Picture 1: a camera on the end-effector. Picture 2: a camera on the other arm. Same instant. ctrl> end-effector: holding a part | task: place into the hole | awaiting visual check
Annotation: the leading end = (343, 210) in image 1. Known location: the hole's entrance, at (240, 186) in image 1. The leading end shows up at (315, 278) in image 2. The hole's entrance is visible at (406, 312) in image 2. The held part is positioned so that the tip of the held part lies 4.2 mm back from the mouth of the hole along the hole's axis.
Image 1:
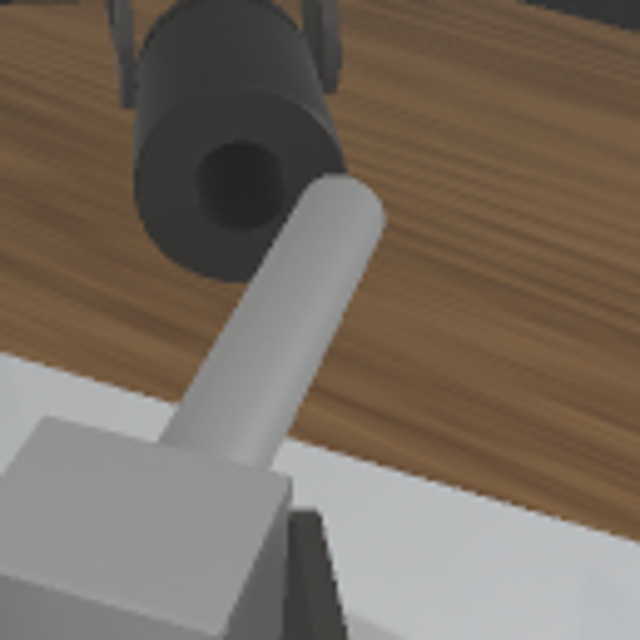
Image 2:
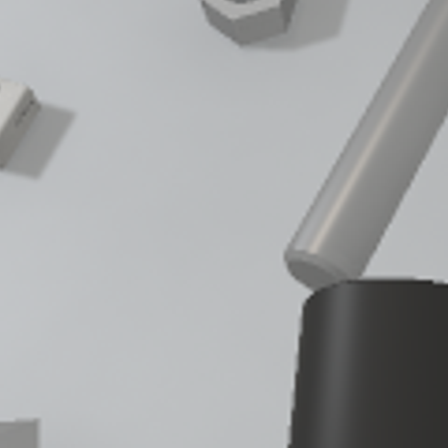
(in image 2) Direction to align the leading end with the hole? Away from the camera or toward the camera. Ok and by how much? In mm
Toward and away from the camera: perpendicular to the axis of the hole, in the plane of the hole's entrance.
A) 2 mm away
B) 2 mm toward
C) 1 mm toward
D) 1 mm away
B
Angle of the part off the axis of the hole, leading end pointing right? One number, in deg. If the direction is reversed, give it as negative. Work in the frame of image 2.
-21.5
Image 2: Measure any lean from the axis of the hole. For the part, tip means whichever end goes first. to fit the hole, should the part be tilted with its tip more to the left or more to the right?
right
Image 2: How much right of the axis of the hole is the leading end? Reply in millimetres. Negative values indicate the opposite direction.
-11
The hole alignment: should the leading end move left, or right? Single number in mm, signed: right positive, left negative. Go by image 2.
11
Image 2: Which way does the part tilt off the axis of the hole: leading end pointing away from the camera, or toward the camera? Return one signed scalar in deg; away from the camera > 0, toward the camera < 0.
-4.7
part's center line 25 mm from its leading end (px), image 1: (281, 328)
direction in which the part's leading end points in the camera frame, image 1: [0.36, -0.37, 0.85]
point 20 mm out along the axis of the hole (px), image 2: (416, 161)
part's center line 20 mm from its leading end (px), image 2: (384, 152)
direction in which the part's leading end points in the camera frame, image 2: [-0.42, 0.78, -0.46]
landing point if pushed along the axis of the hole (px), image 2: (312, 311)
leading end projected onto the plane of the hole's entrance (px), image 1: (339, 196)
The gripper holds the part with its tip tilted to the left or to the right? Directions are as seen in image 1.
The tip is tilted to the right.
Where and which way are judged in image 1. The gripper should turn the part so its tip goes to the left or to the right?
So the tip goes to the left.
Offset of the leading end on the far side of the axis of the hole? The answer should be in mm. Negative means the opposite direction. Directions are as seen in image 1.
4
